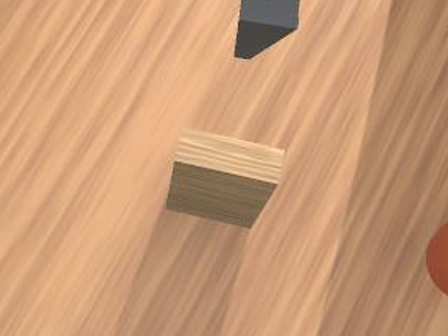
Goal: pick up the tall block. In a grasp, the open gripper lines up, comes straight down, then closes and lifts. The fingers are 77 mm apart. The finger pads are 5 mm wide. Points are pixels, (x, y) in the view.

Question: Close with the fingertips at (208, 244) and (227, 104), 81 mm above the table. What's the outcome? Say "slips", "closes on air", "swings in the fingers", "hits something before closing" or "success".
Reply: success
